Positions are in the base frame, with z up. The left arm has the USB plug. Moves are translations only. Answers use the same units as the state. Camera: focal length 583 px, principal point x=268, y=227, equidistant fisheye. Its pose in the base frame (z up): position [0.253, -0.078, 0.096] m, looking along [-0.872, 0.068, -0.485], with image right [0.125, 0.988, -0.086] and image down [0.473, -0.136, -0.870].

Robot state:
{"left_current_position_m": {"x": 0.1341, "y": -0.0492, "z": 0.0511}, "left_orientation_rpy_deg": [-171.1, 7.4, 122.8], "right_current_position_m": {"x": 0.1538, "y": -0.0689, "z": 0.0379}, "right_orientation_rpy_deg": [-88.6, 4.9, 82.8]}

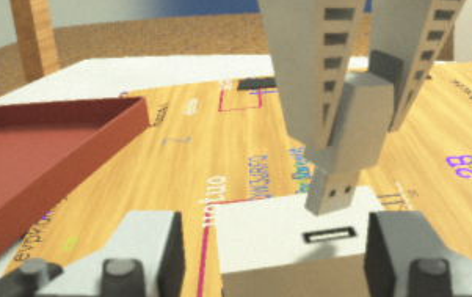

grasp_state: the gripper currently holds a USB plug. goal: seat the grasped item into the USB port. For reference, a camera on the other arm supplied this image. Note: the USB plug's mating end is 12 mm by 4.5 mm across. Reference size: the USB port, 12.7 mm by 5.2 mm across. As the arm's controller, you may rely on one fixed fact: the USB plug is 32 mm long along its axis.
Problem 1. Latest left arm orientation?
[-171.1, 7.4, 122.8]
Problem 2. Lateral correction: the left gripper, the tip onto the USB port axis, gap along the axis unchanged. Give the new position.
{"x": 0.1326, "y": -0.0486, "z": 0.0511}
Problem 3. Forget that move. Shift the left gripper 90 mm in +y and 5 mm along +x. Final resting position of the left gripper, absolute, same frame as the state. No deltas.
{"x": 0.1391, "y": 0.0408, "z": 0.0511}
